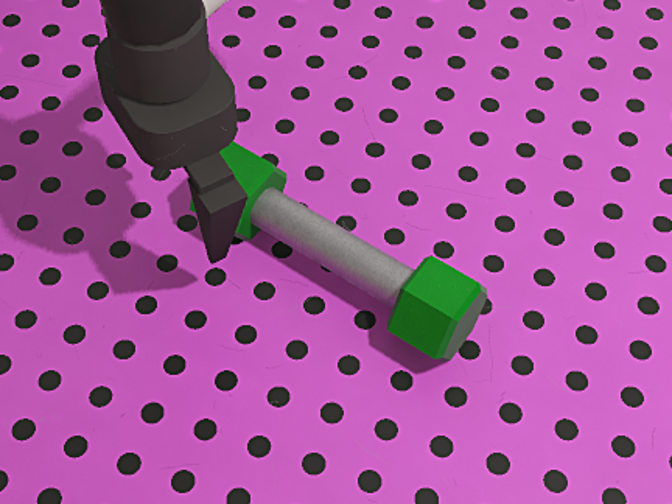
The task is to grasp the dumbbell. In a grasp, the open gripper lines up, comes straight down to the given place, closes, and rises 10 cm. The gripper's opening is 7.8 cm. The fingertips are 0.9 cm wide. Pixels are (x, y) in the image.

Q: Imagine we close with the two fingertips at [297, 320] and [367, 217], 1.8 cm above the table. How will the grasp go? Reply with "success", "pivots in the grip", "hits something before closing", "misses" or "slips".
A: success
